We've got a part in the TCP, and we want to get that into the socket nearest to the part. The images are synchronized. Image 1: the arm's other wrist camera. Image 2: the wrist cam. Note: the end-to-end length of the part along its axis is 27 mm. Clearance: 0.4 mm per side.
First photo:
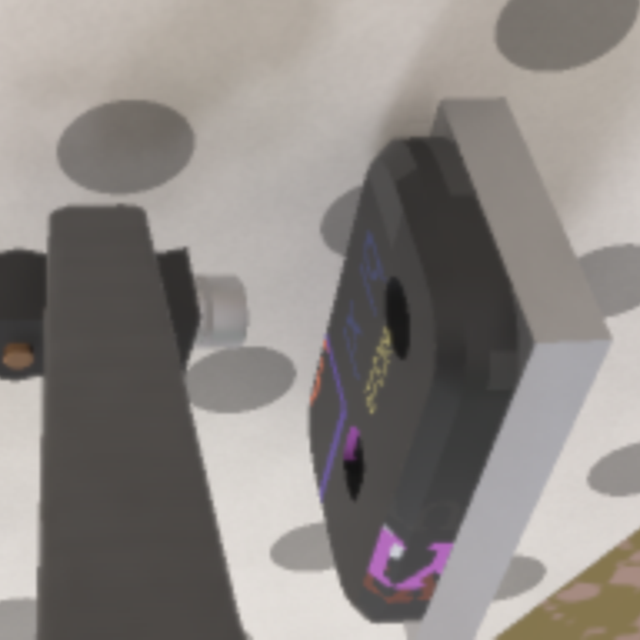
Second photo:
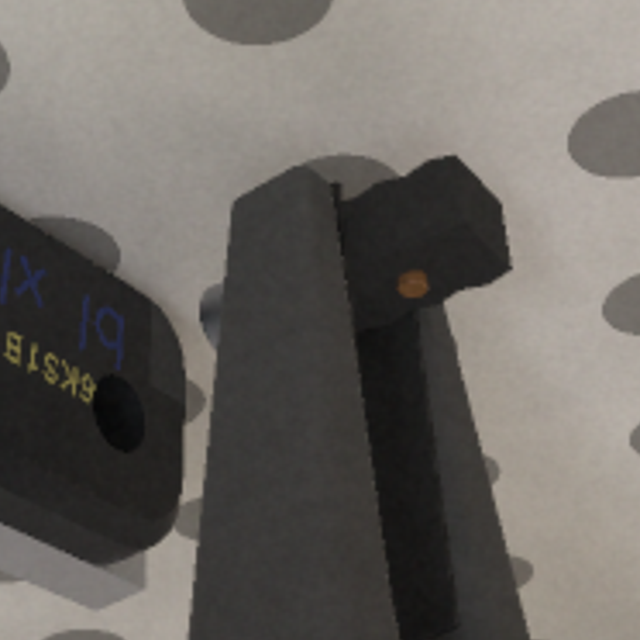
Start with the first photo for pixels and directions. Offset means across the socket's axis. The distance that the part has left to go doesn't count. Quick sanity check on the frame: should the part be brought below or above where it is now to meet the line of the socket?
Below
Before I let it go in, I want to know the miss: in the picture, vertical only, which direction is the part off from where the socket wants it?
Up
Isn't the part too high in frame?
Yes
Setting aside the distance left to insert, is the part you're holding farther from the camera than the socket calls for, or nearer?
Farther
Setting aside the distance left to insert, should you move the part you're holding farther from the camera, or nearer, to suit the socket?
Nearer
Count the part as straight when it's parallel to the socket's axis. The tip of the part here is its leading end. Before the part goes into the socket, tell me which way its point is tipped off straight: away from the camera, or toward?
Away
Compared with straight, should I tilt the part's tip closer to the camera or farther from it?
Closer to the camera.
